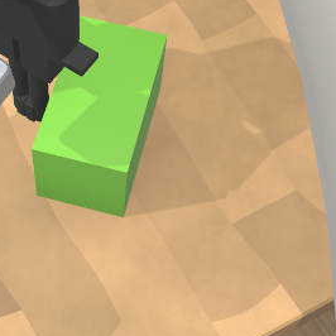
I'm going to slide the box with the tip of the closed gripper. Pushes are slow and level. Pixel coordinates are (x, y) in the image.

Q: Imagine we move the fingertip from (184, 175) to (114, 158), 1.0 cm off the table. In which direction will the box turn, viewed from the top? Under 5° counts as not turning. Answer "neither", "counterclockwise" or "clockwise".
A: clockwise
